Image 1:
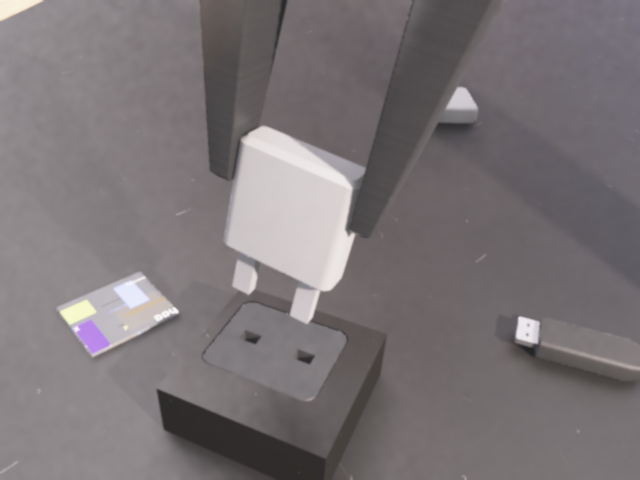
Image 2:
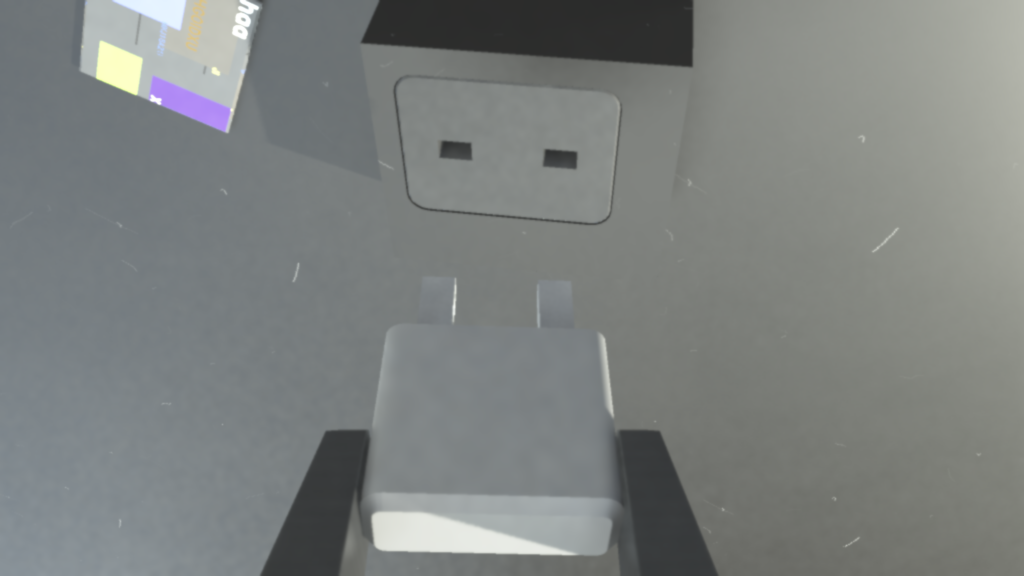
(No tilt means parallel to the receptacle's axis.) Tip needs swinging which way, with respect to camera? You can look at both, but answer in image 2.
Toward the camera.
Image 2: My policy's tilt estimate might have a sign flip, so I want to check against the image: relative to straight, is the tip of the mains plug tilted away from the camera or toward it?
The tip is tilted away from the camera.
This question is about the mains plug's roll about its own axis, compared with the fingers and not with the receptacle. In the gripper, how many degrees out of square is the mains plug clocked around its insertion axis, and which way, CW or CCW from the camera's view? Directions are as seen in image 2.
2° CW
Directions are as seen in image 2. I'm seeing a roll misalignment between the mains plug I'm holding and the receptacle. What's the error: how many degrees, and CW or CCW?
2° CW
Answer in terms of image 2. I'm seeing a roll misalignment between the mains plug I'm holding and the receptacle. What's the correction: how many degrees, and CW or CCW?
2° CCW
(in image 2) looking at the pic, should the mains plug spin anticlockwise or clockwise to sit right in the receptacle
anticlockwise
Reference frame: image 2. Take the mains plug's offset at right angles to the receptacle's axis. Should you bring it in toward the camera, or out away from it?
In toward the camera
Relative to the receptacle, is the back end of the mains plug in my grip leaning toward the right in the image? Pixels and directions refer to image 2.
Yes
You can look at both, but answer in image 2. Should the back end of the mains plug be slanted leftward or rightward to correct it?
It should be slanted leftward.
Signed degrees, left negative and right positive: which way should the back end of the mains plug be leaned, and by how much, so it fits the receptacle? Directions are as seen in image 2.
-7°
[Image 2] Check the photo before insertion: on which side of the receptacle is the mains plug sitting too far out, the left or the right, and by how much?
The right, 3 mm
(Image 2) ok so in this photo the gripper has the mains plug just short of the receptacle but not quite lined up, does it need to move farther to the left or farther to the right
farther to the left
